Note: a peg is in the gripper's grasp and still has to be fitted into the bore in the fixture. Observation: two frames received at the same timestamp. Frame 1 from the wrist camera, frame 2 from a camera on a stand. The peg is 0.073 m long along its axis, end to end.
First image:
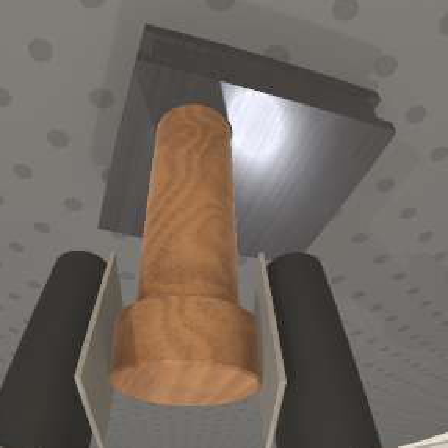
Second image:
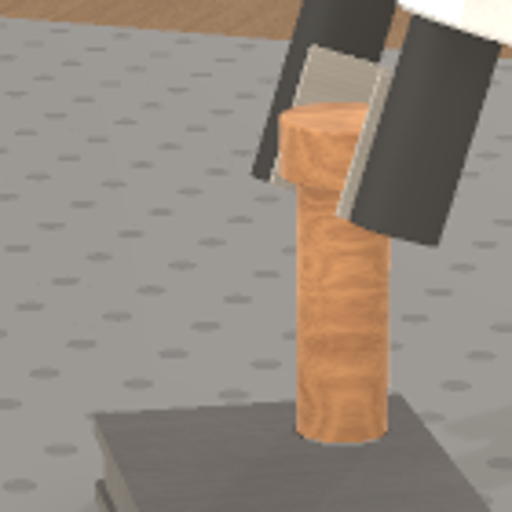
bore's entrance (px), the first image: (194, 134)
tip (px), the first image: (193, 133)
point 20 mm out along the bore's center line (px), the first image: (192, 184)
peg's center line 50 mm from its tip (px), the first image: (188, 287)
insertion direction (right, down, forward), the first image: [0.01, -0.67, 0.74]
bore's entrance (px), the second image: (341, 428)
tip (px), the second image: (342, 427)
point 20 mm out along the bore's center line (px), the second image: (342, 346)
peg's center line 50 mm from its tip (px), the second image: (343, 216)
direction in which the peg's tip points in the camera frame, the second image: [-0.02, 0.91, 0.42]
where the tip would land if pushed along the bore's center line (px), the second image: (342, 428)
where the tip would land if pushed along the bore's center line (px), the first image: (193, 133)
